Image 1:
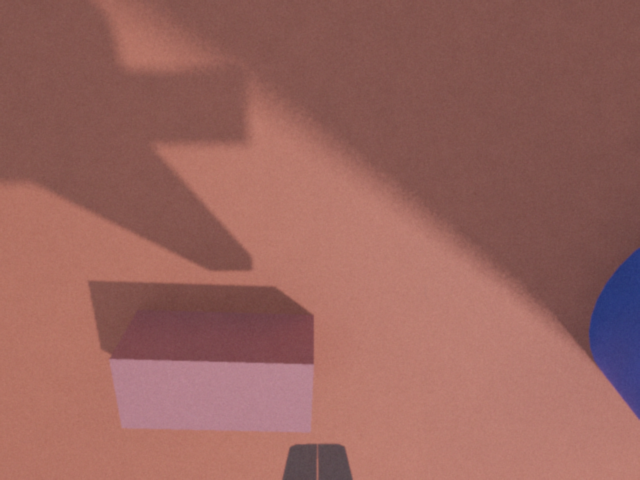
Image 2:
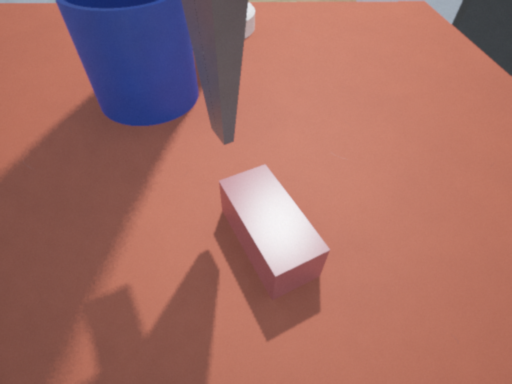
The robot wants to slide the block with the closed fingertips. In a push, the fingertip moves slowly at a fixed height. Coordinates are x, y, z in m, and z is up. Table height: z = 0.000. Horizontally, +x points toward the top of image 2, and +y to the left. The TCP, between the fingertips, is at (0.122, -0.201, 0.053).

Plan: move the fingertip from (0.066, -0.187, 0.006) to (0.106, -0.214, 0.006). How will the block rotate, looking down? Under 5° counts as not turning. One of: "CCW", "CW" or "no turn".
CW
